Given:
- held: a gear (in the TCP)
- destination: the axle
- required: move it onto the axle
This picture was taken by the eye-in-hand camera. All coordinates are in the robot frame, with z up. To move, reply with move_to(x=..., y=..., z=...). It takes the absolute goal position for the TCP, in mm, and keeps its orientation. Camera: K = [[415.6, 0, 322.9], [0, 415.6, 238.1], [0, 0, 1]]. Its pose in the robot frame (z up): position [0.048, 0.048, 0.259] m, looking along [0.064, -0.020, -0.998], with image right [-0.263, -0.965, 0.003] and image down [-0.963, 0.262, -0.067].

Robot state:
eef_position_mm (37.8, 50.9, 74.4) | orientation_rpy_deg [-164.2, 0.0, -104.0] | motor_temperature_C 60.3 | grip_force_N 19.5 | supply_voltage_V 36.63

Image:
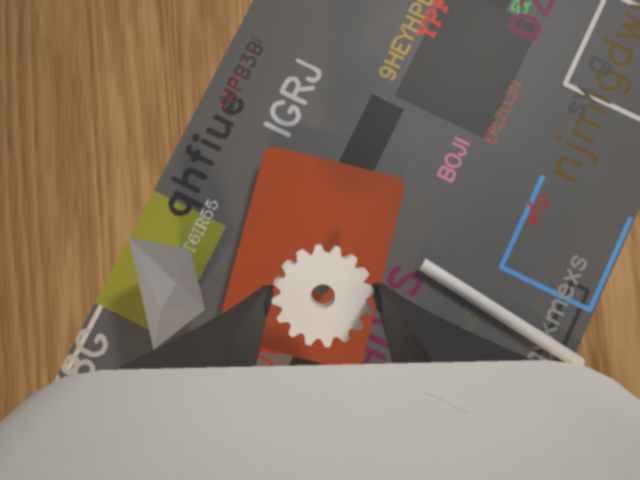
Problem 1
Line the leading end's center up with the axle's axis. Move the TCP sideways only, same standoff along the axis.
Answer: move_to(x=38.4, y=51.1, z=74.4)
